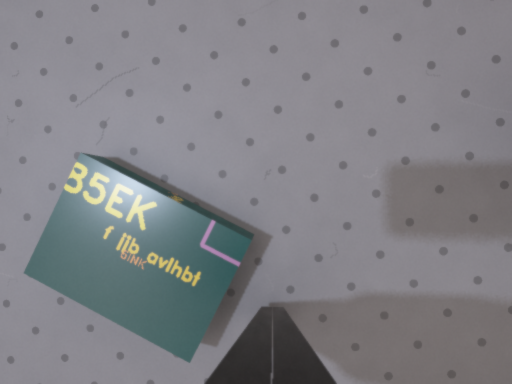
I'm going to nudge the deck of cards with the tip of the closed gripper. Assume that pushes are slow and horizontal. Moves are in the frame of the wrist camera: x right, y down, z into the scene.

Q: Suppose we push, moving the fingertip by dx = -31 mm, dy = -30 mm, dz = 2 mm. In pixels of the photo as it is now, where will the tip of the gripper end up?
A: (207, 253)

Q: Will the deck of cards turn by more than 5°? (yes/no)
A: yes
